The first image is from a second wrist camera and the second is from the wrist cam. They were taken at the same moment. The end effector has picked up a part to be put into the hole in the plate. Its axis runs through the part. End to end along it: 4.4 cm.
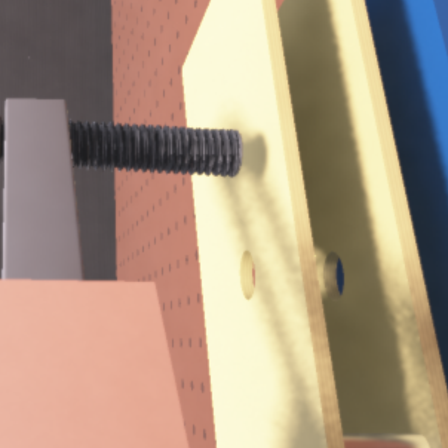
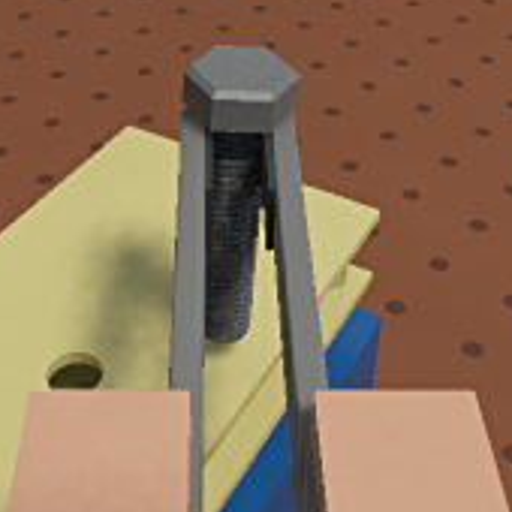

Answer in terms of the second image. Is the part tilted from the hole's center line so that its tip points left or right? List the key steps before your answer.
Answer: Tip at (223,325)
30 mm back along its center line: (235,160)
If it were straight, that would be at (225,160)
The difference has a component of 10.6 px right
At about 7.65 px/mm, that's 10.6 / 7.65 = 1.4 mm
Its back end leans asin(1.4 / 30) = 3° that way, so its tip points left
=> left
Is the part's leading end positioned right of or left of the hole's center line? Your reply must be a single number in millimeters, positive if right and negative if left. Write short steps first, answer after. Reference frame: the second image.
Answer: Tip at (223,325), hole at (74,373)
Gap along the axis ≈ 4.8 mm
Pushed straight in, it lands at (223,348)
Its miss has a component of 149.7 px right
Scale that way ≈ 6.76 px/mm
Offset = 149.7 / 6.76 = 22.1 mm
=> 22.1
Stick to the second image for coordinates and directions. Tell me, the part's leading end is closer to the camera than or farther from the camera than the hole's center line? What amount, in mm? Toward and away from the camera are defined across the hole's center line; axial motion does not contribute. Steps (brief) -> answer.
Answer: The second image: tip at (223,325), hole at (74,373)
The first image: tip at (235,153), hole at (247,275)
Let g be the gap along the axis, d the offset away from the second image's camera, and s the offset to the right in the second image
s ≈ 22.2 mm
In the second image it looks 3.7 mm out along the axis: 0.68 g + 0.73 d - 0.08 s = 3.7
In the first image it looks 1.2 mm out along the axis: 0.95 g + 0.23 d - 0.19 s = 1.2
Solving: g = 5.0 mm, d = 2.8 mm
=> farther, 2.8 mm
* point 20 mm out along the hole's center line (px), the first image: (130,273)
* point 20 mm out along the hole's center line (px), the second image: (62,271)
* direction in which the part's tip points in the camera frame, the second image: [-0.05, 0.82, 0.57]
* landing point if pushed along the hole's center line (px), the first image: (265,154)
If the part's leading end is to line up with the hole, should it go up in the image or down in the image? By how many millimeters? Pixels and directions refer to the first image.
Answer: down, 20.0 mm
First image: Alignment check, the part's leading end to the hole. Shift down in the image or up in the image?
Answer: down
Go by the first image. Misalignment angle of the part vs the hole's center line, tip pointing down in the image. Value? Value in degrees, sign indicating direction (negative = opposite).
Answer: 2
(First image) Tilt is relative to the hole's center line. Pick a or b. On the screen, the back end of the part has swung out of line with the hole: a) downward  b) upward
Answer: b
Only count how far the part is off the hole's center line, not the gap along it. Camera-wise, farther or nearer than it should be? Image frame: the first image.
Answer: Nearer
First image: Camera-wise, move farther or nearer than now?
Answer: Farther
